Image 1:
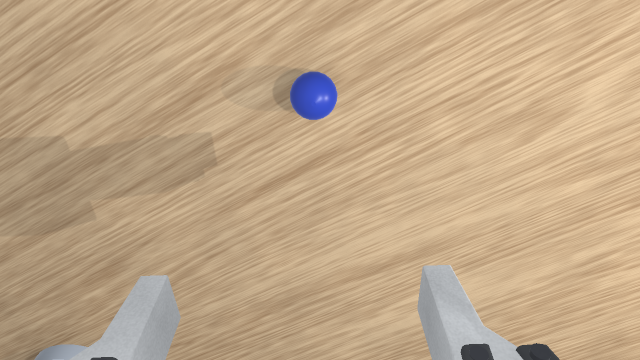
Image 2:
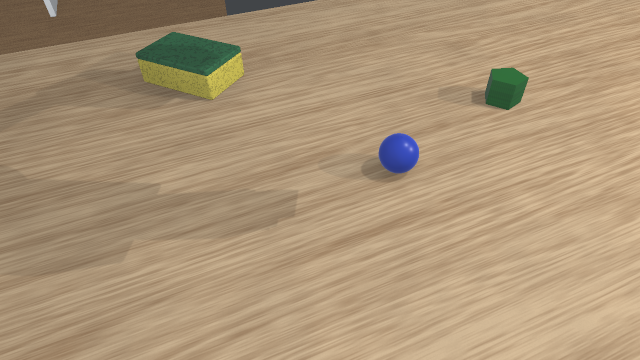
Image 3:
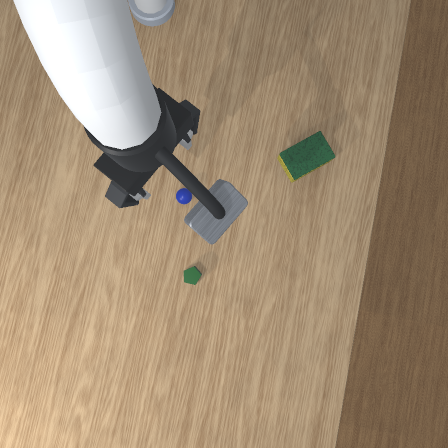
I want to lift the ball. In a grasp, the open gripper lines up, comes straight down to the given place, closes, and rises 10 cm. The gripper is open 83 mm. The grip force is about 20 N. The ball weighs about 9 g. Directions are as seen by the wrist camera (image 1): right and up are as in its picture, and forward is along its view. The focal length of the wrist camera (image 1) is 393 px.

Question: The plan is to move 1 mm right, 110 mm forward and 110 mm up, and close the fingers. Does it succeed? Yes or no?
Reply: No
